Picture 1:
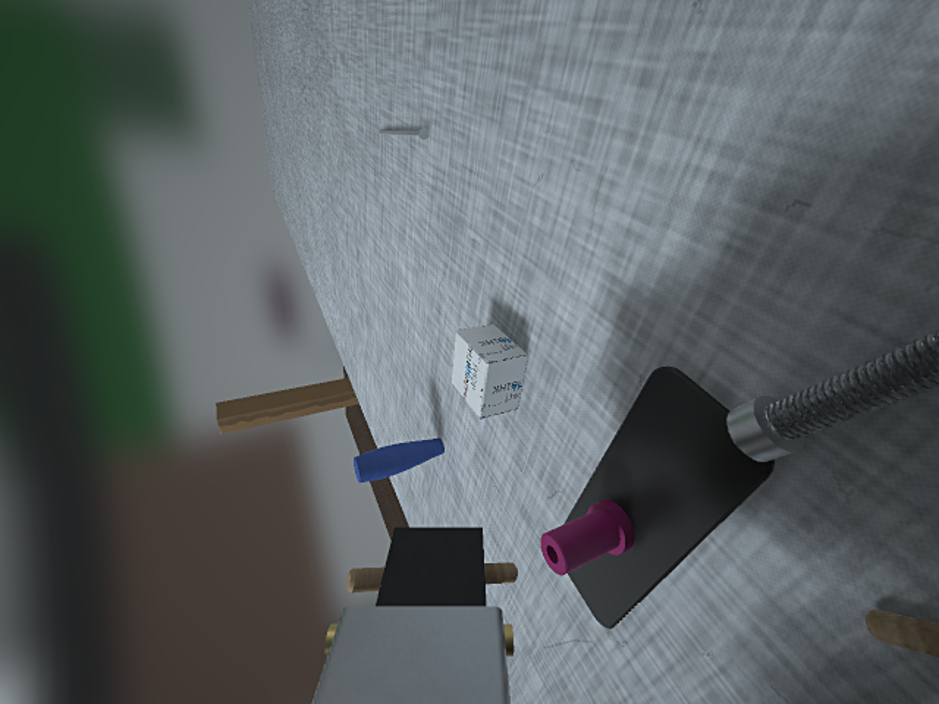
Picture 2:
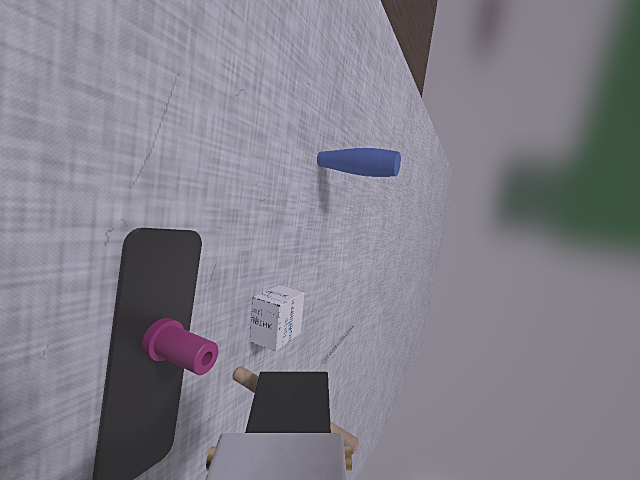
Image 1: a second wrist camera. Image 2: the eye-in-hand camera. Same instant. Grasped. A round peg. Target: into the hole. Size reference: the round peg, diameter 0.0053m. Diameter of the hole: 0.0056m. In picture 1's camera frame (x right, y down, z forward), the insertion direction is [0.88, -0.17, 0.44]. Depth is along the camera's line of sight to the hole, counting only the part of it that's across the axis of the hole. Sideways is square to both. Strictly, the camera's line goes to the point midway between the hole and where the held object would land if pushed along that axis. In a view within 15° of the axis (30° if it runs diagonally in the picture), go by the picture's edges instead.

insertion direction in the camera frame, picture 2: [-0.88, -0.17, 0.44]
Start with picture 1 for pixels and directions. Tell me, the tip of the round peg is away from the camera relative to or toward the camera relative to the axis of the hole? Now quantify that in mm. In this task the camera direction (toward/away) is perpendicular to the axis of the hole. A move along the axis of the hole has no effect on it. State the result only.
0.0 mm
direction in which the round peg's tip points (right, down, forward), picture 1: [0.88, 0.19, 0.44]
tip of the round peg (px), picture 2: (235, 371)
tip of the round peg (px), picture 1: (514, 572)
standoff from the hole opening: 14.1 mm
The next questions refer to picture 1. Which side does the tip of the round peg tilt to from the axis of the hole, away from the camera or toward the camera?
away
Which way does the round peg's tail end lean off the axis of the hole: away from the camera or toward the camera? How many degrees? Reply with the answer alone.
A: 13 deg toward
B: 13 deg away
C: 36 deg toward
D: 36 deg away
A
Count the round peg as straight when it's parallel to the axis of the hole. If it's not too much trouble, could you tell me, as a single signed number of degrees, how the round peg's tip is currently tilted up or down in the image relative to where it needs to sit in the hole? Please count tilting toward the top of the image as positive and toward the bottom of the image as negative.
-16°
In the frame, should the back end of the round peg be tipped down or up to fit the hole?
down
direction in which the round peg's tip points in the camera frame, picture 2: [-0.88, -0.43, 0.20]
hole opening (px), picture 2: (207, 358)
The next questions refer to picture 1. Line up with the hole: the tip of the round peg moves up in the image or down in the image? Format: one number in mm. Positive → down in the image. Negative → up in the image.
0.1
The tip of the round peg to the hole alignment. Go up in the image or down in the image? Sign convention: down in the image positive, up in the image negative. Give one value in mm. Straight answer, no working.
0.1
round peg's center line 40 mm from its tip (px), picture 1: (384, 578)
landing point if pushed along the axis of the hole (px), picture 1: (552, 554)
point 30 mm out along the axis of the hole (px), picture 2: (271, 387)
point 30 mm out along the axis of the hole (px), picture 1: (467, 595)
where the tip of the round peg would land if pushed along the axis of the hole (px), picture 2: (207, 358)
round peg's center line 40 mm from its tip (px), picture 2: (332, 432)
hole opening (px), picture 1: (552, 554)
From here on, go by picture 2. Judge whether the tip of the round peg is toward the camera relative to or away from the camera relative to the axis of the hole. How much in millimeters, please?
away, 0.1 mm
